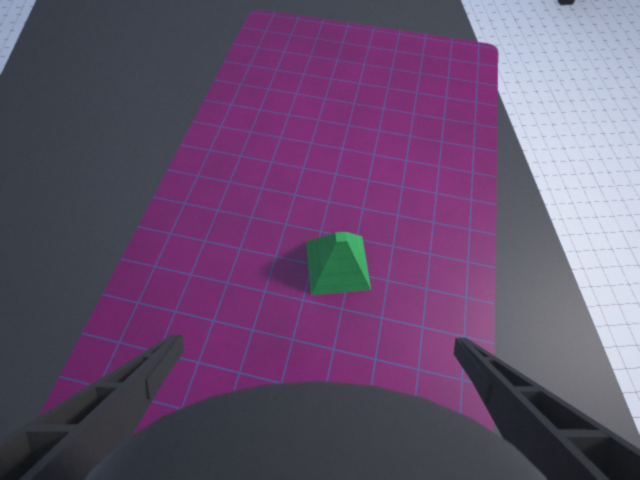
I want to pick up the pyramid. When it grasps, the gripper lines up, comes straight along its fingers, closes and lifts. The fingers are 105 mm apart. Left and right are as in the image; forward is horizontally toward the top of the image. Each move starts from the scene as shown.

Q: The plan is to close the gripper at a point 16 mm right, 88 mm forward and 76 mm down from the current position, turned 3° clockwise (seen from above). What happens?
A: It's held firmly, and lifts cleanly.

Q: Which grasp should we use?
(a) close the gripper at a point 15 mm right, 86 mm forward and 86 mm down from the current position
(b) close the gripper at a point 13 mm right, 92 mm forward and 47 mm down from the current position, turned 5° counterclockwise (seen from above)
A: (a)

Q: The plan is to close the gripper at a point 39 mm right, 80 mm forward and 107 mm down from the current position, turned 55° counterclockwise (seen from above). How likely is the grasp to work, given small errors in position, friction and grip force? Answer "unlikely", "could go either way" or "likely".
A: unlikely

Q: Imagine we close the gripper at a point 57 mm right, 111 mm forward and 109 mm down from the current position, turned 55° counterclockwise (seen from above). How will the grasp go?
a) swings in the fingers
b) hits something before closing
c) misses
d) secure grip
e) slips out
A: b

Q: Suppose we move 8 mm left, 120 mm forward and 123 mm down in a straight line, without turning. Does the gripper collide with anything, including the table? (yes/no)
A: yes

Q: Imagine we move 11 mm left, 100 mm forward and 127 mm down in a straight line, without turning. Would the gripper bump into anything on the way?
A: Yes.

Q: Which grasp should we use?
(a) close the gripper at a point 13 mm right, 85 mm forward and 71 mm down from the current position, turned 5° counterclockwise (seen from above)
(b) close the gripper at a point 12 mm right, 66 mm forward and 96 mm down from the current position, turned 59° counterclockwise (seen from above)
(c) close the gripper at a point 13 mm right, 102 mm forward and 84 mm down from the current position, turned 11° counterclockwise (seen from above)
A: (a)

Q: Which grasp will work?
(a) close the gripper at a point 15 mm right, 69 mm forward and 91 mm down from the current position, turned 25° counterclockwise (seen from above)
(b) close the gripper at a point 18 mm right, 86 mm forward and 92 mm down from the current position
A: (b)

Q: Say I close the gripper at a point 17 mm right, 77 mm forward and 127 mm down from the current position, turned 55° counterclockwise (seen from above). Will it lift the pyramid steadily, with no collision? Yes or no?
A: No
